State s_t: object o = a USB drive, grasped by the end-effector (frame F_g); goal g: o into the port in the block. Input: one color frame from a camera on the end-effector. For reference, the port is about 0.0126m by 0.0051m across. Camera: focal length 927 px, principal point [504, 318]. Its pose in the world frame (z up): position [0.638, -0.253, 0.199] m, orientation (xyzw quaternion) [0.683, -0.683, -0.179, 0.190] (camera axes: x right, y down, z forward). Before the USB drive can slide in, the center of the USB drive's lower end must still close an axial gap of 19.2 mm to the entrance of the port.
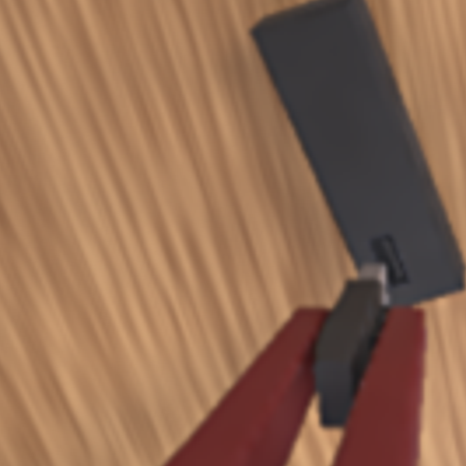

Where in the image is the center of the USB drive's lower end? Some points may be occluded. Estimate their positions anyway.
[375, 291]
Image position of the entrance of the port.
[389, 261]
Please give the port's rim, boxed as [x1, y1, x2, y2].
[368, 234, 409, 288]
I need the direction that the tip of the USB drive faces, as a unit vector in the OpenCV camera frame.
[0.01, -0.39, 0.92]
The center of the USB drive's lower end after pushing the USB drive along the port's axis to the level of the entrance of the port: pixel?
[384, 250]
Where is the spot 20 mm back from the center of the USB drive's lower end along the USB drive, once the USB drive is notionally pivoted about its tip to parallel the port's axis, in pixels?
[363, 343]
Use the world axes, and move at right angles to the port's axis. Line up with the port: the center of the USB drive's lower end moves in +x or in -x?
-x
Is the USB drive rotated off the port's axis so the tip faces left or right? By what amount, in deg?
3° right
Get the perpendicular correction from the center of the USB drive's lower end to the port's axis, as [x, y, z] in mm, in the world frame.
[-2.8, -0.9, 0.0]
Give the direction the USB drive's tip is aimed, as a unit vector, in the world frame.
[-0.12, -0.03, -0.99]
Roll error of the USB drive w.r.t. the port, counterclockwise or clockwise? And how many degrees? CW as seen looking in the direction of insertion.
18° clockwise
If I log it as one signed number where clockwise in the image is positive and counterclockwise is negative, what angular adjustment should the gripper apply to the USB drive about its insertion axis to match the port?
-18°
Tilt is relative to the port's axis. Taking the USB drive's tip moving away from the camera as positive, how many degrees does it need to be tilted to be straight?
-6°
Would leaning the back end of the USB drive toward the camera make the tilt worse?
Yes
